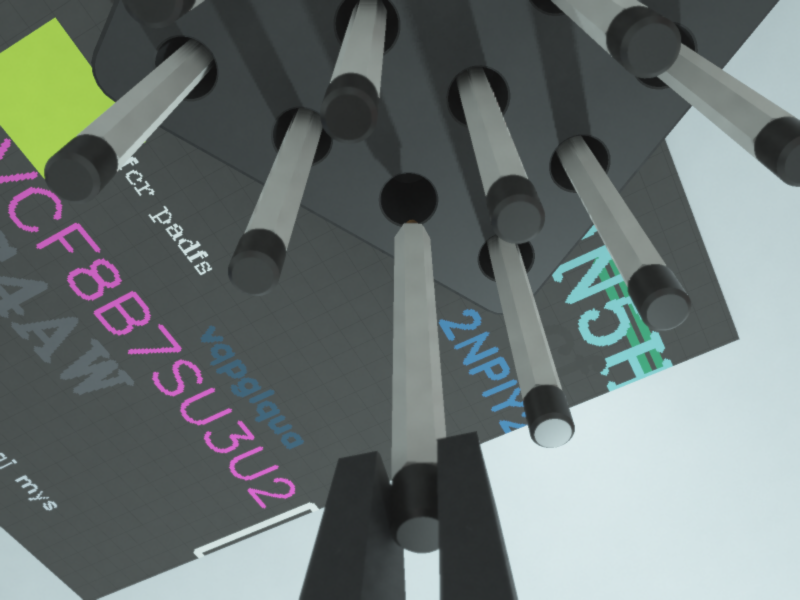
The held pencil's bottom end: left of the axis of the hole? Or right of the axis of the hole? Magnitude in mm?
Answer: 0.8 mm right
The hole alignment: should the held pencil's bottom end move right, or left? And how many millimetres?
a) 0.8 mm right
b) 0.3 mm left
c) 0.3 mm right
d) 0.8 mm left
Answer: d
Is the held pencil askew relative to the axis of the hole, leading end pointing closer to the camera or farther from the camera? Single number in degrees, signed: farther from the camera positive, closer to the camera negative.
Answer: 0
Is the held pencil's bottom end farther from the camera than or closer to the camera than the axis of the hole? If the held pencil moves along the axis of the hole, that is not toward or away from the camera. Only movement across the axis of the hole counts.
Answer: farther
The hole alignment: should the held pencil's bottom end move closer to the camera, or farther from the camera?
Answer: closer
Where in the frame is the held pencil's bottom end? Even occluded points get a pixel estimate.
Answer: (411, 220)
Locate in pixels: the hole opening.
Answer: (408, 200)
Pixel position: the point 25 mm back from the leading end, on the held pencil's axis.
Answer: (413, 257)
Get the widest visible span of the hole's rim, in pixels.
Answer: 56
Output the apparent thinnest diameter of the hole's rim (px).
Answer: 52
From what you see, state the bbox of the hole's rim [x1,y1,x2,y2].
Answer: [380, 173, 436, 225]
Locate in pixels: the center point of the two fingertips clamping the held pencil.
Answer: (418, 477)
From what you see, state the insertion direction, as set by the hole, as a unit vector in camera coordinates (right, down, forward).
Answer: [0.00, -0.51, 0.86]
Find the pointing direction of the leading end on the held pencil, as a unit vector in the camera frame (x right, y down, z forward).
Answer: [0.00, -0.50, 0.86]
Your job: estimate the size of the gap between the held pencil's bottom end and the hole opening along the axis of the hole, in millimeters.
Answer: 8.7
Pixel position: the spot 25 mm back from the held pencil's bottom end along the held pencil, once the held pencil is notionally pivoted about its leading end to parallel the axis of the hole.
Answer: (413, 257)
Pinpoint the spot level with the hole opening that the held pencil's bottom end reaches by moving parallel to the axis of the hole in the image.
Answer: (411, 208)
